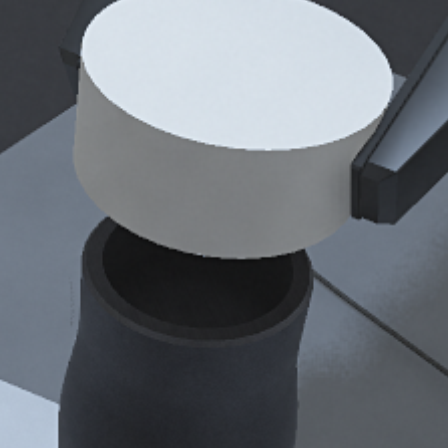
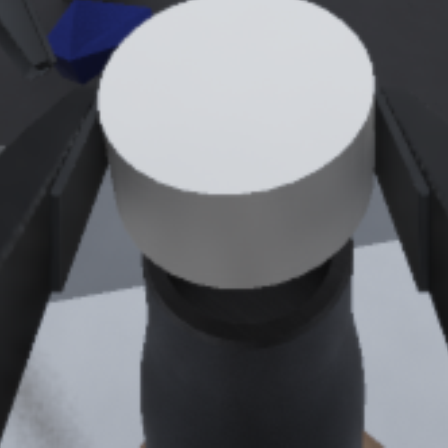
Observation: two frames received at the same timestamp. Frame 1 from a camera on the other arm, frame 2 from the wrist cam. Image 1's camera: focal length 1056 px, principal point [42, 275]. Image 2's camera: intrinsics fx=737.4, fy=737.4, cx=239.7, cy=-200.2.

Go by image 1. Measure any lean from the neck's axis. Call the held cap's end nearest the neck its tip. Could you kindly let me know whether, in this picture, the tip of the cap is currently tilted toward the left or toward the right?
The tip is tilted toward the left.

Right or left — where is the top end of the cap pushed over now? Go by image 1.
It is pushed over to the right.

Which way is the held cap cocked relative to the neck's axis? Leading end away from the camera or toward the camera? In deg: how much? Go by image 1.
0.6° away

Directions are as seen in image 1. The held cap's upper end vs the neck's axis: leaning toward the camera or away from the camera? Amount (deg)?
0.6° toward

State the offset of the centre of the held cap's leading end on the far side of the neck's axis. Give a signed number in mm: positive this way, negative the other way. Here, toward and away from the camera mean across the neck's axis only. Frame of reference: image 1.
1.3

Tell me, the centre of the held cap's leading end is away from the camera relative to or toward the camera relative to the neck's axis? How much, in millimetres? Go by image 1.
1.3 mm away

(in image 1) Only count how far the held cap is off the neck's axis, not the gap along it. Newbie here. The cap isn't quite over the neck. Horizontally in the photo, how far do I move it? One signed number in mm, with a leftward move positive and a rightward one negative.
+0.8 mm

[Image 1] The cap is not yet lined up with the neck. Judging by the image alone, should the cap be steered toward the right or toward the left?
Toward the left
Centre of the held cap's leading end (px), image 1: [215, 163]
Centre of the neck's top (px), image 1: [197, 261]
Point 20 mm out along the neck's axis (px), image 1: [208, 173]
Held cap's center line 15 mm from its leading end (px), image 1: [229, 89]
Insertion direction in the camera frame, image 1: [0.00, 0.74, 0.67]
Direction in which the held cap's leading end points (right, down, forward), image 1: [-0.04, 0.73, 0.69]
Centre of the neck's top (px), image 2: [247, 235]
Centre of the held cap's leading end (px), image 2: [243, 162]
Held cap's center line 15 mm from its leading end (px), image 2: [237, 101]
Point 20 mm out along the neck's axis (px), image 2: [244, 160]
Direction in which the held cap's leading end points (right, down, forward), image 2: [0.07, 0.92, 0.37]
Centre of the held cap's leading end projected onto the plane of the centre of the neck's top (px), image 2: [246, 242]
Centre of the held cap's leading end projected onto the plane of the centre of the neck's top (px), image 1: [202, 257]

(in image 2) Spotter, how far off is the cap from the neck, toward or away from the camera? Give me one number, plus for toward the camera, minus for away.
+1.5 mm

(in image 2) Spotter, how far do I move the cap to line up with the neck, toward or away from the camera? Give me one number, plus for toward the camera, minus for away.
-1.5 mm
